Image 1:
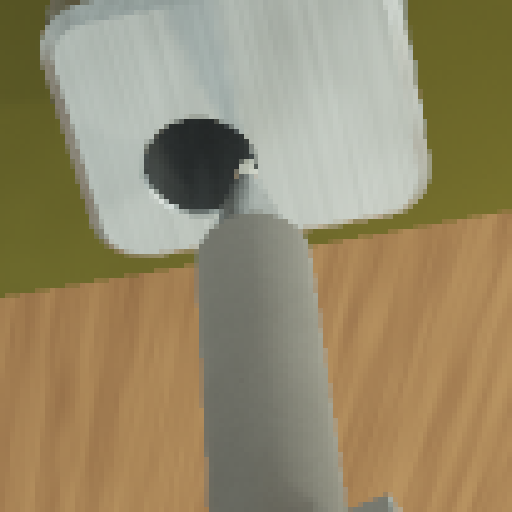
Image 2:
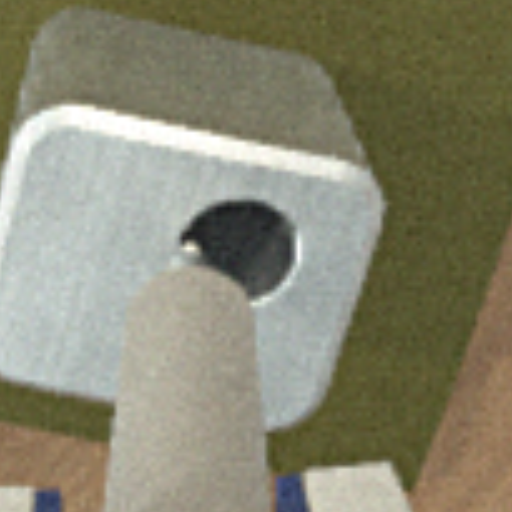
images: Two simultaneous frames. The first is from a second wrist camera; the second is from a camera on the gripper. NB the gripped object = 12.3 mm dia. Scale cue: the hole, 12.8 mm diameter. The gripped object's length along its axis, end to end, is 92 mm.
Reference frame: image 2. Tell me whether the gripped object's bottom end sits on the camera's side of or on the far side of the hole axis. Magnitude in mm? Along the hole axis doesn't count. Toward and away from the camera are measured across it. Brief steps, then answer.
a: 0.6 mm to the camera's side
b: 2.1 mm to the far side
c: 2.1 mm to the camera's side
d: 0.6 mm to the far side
Image 2: leading end at (190, 248), hole at (238, 254)
Image 1: leading end at (244, 164), hole at (198, 167)
Let g be the gap along the axis, d the offset away from image 2's camera, and s the offset to the right in image 2
s ≈ -5.0 mm
In image 2 it looks -1.6 mm out along the axis: 0.43 g + 0.9 d + 0.03 s = -1.6
In image 1 it looks -0.6 mm out along the axis: 0.54 g - 0.67 d + 0.51 s = -0.6
Solving: g = 1.0 mm, d = -2.1 mm
Answer: c
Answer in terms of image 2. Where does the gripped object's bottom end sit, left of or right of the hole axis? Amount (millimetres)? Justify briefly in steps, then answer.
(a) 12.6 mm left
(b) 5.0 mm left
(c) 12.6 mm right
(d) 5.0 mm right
Leading end at (190, 248), hole at (238, 254)
Gap along the axis ≈ 1.1 mm
Pushed straight in, it lands at (189, 244)
Its miss has a component of 46.9 px left
Scale that way ≈ 9.31 px/mm
Offset = 46.9 / 9.31 = 5.0 mm
Answer: b
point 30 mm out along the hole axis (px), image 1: (191, 325)
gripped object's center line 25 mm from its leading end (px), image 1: (256, 294)
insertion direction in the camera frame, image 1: [-0.03, -0.50, 0.87]
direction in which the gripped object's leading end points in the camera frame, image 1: [-0.08, -0.50, 0.86]
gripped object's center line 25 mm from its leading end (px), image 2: (189, 352)
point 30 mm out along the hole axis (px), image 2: (263, 389)
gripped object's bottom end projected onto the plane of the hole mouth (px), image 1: (244, 159)
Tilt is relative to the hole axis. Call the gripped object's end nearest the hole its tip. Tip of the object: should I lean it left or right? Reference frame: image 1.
Right.
